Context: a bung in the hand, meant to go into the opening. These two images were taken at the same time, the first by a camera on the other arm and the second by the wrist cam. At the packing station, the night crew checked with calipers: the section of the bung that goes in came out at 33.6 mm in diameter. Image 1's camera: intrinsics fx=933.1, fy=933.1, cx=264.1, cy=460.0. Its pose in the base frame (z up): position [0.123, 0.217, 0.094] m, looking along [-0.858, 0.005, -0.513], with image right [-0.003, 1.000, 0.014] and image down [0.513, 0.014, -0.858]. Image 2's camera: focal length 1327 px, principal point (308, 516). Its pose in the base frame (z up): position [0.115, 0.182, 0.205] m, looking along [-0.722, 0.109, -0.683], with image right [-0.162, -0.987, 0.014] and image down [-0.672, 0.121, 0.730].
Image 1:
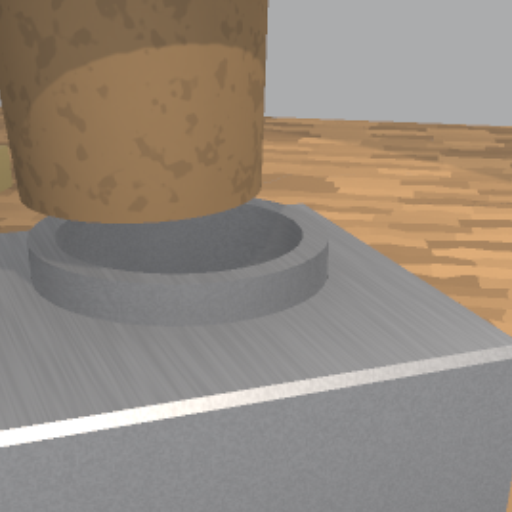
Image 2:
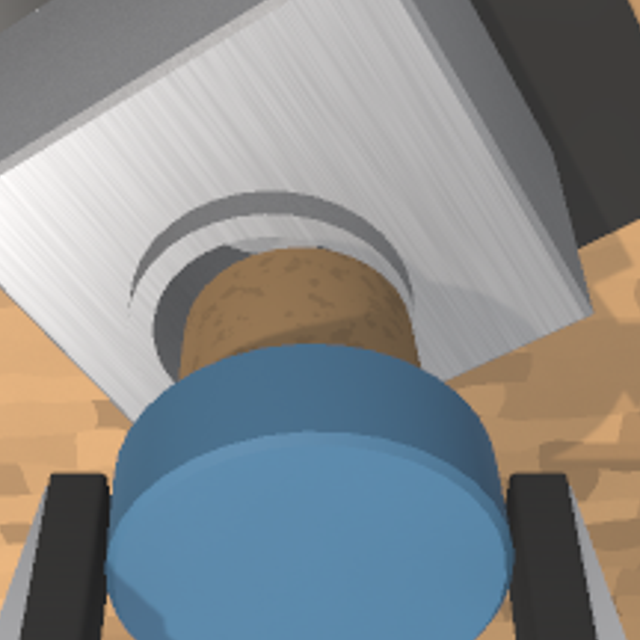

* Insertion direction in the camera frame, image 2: [-0.01, -0.73, 0.68]
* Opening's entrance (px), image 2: (271, 336)

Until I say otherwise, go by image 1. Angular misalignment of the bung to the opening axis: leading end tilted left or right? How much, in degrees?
Right, 1°

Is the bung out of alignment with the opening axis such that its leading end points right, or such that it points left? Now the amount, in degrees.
Right, 1°
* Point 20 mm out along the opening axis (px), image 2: (271, 431)
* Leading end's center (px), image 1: (141, 187)
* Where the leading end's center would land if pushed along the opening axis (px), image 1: (144, 240)
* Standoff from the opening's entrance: 7.0 mm
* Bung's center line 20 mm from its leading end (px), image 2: (303, 441)

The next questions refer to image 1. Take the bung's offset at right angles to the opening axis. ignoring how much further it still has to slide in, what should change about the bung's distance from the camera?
make it farther

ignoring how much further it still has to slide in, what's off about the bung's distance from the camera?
it's too close
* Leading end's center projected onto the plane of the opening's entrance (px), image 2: (297, 310)
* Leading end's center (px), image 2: (298, 342)
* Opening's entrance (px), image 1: (179, 231)
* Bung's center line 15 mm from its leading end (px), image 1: (132, 65)
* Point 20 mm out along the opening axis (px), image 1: (174, 78)
